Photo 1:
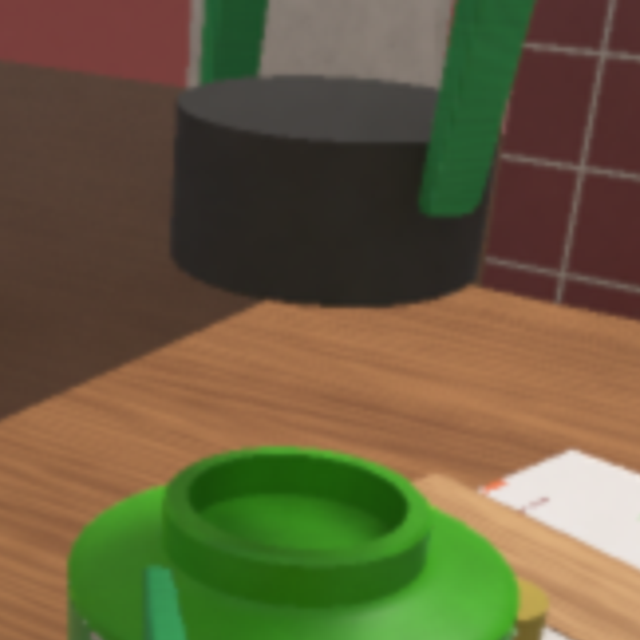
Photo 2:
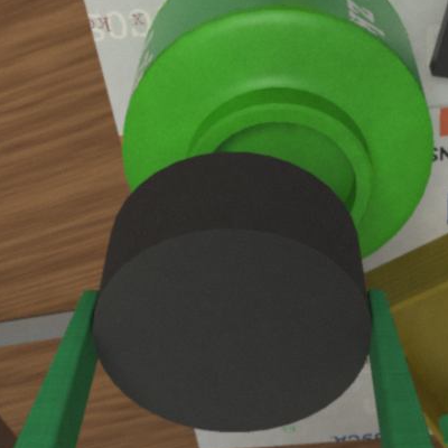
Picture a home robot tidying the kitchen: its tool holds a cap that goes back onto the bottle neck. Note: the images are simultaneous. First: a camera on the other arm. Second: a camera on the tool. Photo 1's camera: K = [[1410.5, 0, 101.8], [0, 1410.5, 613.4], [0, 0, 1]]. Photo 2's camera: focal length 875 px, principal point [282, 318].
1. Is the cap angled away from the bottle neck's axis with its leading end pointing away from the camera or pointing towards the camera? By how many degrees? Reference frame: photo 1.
1 deg away
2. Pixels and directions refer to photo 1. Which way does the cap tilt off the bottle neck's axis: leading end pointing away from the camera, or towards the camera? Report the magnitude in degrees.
1 deg away
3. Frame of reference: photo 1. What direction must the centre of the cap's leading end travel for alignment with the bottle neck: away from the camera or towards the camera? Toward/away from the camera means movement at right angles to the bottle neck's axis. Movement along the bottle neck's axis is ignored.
Towards
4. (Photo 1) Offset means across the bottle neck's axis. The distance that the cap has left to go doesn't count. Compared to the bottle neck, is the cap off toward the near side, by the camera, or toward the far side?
Toward the far side, 13.6 mm.
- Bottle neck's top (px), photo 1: [297, 498]
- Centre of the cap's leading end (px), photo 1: [321, 258]
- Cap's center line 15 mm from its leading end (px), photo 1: [330, 173]
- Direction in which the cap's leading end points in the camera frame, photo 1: [-0.02, 0.86, 0.51]
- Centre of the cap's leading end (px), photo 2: [235, 259]
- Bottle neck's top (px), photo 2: [278, 191]
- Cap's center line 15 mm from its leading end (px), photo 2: [234, 303]
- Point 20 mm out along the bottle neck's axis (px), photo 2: [279, 236]
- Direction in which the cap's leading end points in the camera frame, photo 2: [-0.02, -0.67, 0.75]
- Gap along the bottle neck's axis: 41.1 mm
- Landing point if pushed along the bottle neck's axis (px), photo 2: [240, 160]
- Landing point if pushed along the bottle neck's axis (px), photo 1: [301, 468]
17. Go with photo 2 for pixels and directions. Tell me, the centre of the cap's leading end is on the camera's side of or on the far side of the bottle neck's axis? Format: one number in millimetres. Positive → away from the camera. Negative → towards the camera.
-9.2
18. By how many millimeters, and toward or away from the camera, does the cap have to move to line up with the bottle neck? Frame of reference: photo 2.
9.2 mm away from the camera.
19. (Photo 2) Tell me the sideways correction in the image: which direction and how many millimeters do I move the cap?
Right, 10.1 mm
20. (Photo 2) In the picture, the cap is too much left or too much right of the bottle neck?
Too much left
